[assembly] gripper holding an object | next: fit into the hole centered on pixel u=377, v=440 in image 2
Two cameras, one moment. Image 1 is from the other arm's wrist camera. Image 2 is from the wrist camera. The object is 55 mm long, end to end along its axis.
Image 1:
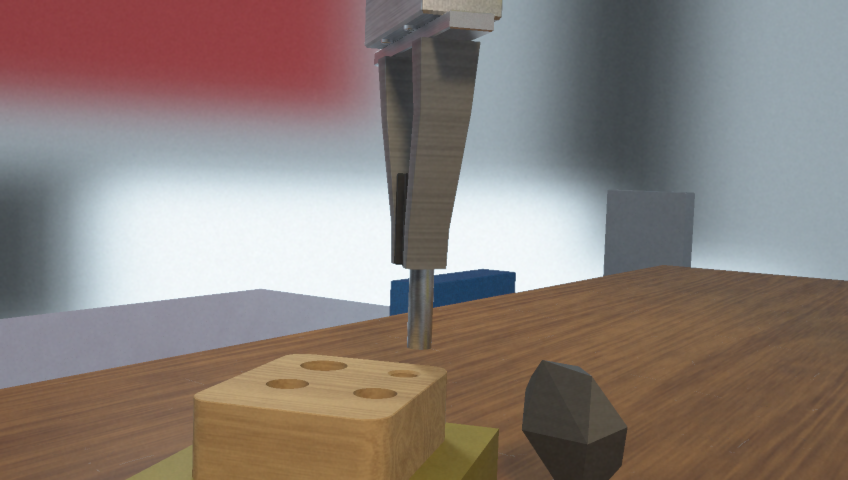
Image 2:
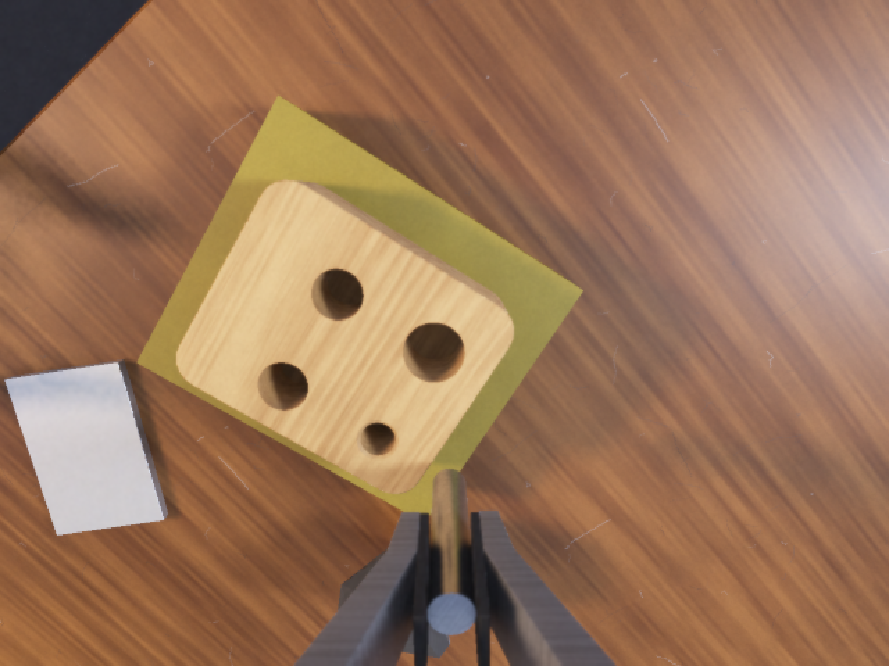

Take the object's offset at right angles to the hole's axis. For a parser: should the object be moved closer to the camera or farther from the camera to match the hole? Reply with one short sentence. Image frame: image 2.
It should be moved closer to the camera.
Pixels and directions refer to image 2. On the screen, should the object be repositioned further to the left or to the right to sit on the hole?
It should be repositioned further to the left.
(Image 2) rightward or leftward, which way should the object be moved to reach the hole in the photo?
leftward
